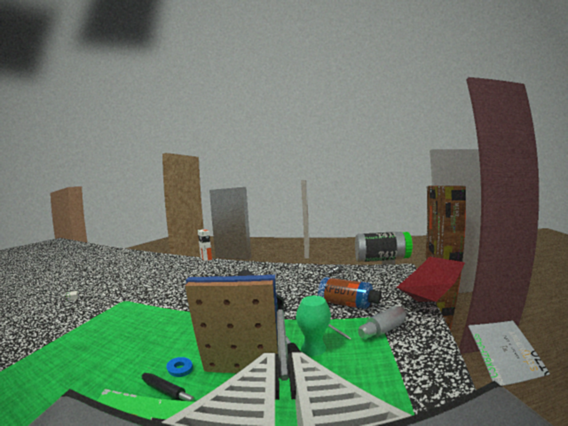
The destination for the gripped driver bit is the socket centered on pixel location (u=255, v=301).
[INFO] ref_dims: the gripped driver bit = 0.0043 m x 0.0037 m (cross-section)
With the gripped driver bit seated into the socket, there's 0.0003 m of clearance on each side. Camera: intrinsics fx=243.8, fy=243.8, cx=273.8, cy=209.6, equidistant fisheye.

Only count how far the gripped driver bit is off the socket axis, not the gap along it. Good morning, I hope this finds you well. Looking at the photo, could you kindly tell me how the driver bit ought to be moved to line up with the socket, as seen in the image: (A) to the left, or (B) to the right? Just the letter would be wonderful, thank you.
A

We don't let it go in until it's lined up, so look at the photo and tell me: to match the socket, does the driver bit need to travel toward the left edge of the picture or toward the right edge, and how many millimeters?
Toward the left edge, 16 mm

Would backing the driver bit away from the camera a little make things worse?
Yes

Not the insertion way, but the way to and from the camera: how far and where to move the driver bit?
5 mm closer to the camera

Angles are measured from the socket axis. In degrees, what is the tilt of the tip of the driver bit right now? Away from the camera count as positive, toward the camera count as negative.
+5°
